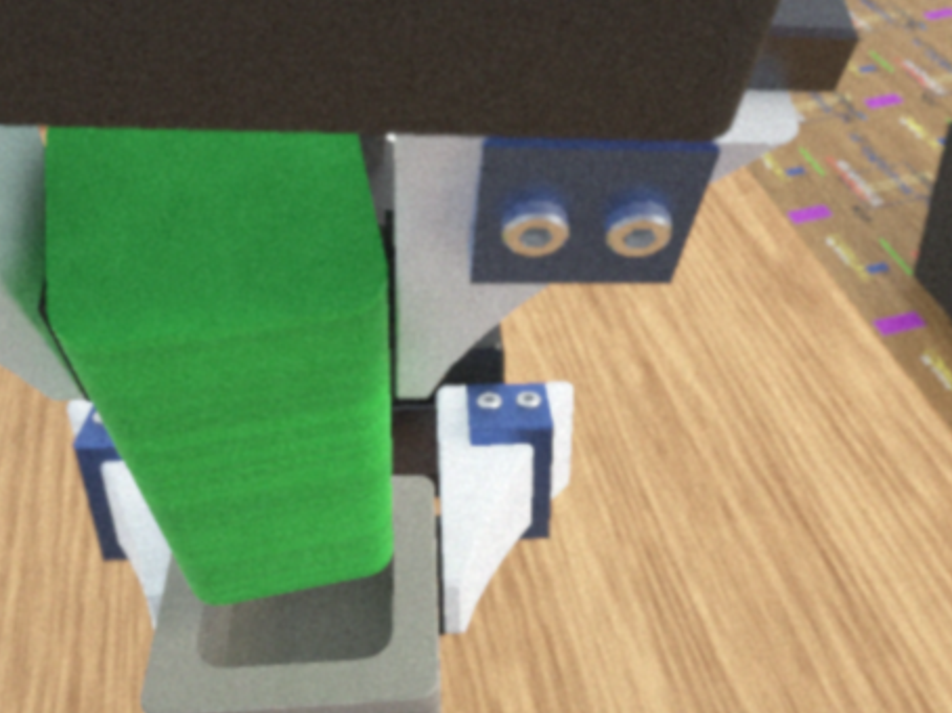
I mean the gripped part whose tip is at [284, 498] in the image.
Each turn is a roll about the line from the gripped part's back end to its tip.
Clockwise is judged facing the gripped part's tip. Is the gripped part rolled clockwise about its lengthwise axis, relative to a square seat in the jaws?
Yes
